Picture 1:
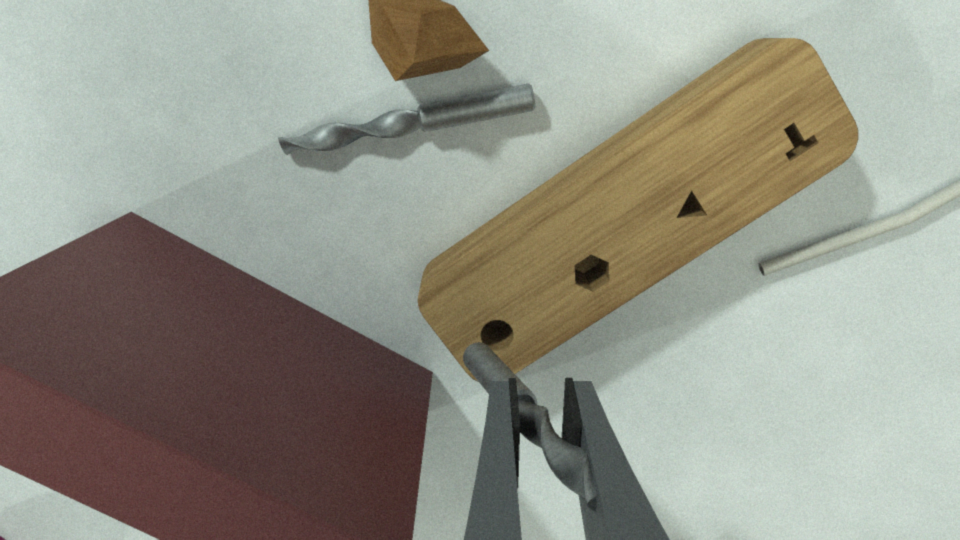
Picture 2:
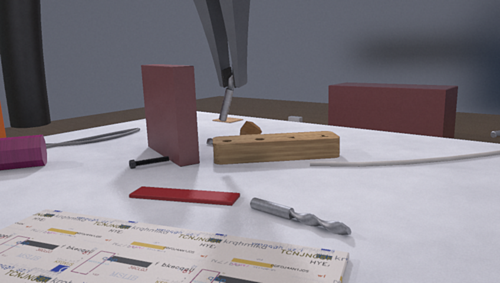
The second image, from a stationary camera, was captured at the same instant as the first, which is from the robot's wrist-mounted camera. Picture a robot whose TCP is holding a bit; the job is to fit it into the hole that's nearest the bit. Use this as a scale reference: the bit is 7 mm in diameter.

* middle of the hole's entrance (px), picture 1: [497, 335]
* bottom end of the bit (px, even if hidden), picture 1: [476, 355]
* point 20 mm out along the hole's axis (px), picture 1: [499, 367]
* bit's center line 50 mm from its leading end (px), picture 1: [565, 456]
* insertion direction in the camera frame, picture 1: [0.00, -0.28, 0.96]
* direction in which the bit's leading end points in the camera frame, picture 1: [-0.31, -0.24, 0.92]
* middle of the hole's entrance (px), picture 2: [227, 140]
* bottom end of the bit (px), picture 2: [222, 120]
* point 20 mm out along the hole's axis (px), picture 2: [226, 118]
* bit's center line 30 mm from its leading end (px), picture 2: [230, 87]
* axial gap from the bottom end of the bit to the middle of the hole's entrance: 18 mm
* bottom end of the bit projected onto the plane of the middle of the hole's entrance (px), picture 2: [223, 139]
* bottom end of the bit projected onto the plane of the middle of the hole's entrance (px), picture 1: [476, 328]
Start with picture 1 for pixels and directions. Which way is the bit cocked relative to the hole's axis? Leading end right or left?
left
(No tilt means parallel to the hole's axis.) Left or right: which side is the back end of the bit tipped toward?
Right
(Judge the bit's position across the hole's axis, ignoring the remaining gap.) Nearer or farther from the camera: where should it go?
farther
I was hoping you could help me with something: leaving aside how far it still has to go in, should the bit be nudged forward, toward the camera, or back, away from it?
back
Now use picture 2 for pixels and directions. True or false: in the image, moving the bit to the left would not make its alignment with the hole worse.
False
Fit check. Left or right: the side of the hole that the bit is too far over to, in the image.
Left
